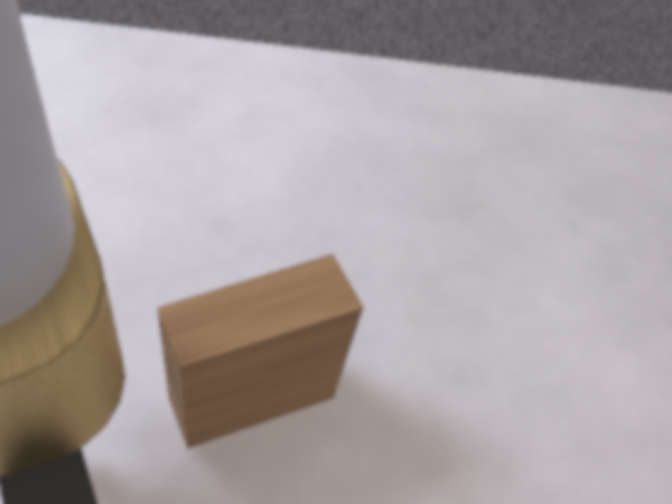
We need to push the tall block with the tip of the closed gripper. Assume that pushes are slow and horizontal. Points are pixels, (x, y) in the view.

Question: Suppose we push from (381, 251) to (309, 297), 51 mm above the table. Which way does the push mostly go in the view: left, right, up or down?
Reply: left

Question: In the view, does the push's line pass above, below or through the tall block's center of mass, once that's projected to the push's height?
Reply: Through it

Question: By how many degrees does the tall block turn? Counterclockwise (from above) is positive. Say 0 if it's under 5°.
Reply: 0
